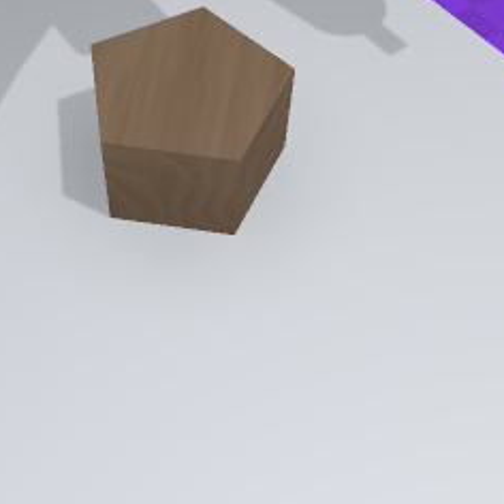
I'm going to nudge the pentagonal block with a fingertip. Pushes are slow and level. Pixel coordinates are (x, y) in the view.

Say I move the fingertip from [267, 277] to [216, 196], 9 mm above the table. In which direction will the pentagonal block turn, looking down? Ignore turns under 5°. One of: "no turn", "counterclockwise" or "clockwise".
no turn
